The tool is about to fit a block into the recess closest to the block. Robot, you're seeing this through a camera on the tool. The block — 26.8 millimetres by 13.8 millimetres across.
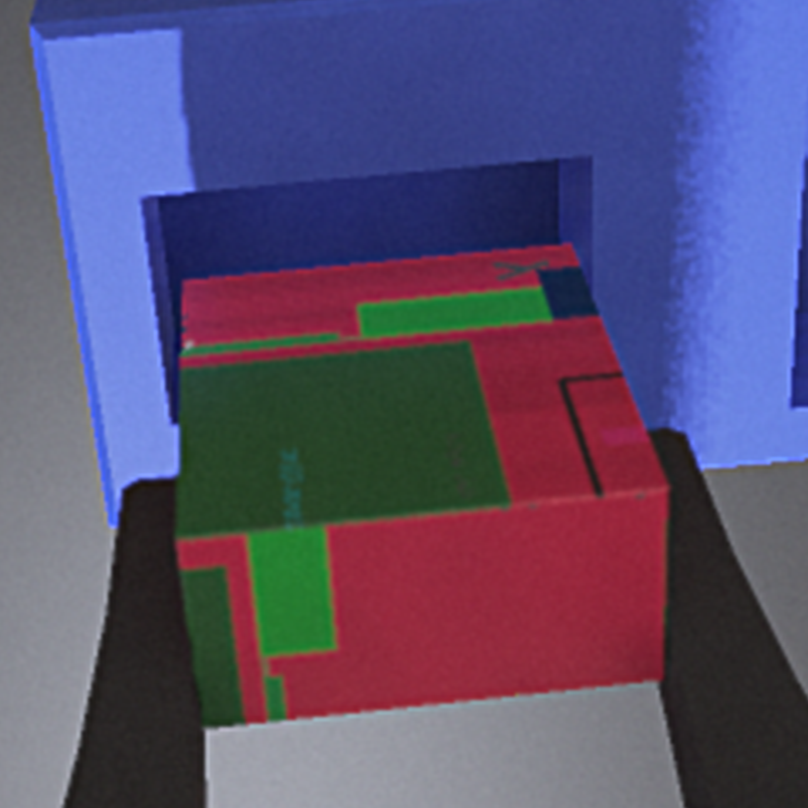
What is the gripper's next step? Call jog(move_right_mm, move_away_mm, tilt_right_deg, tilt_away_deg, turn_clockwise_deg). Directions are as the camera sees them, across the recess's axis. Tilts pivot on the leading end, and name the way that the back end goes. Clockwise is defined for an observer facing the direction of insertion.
jog(0.0, 1.2, 0, 0, 0)

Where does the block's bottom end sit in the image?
[383, 346]

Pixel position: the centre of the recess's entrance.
[374, 294]

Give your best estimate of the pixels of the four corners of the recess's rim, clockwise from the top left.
[139, 196], [591, 155], [592, 385], [170, 426]

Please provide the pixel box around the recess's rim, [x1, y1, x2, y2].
[139, 155, 592, 426]

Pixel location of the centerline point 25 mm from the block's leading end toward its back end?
[424, 584]

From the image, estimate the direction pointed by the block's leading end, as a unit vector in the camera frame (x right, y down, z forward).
[-0.08, -0.42, 0.90]

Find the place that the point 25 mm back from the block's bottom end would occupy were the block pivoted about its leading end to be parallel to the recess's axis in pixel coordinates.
[422, 585]

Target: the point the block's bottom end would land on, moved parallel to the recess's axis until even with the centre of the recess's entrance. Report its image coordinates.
[373, 281]

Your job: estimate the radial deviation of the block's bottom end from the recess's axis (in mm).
1.2 mm

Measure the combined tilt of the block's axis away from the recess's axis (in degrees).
0°
